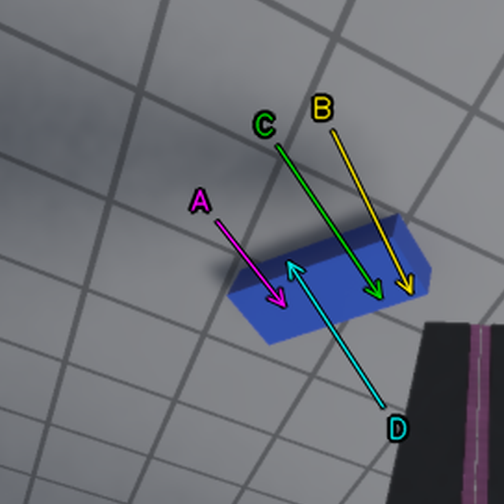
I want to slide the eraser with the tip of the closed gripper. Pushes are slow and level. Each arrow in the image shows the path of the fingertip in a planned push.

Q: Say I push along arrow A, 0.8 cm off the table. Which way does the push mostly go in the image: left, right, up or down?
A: down

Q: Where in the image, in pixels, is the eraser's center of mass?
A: (331, 281)

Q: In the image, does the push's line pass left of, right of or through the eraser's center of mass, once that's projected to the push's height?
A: Left of it

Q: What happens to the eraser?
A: It slides, and turns counterclockwise by about 40° (seen from above).
